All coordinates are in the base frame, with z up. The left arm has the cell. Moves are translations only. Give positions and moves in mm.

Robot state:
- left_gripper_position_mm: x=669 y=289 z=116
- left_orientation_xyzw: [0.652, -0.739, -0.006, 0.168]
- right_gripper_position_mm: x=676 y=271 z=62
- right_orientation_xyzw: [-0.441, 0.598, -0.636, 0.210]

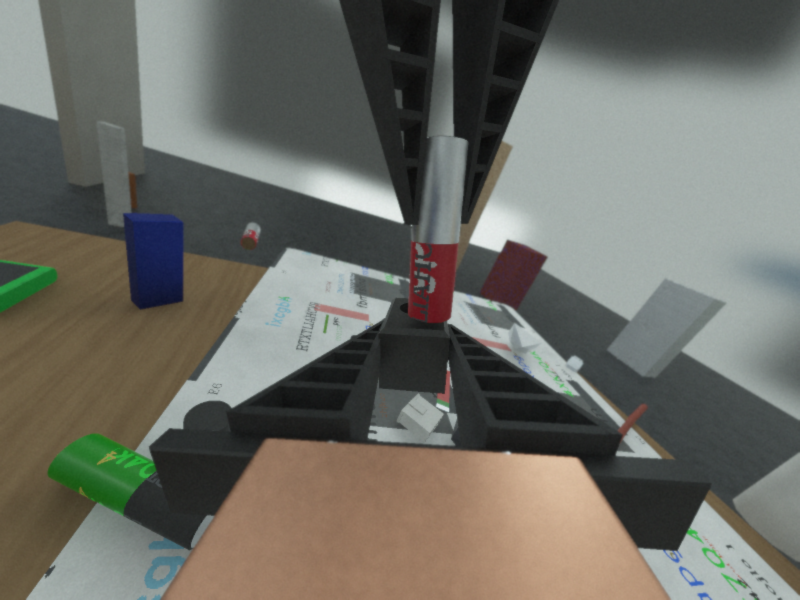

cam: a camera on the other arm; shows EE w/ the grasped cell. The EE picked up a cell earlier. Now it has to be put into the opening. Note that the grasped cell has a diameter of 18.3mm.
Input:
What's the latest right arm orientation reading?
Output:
[-0.441, 0.598, -0.636, 0.210]
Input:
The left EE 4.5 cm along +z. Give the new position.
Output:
x=669 y=289 z=161
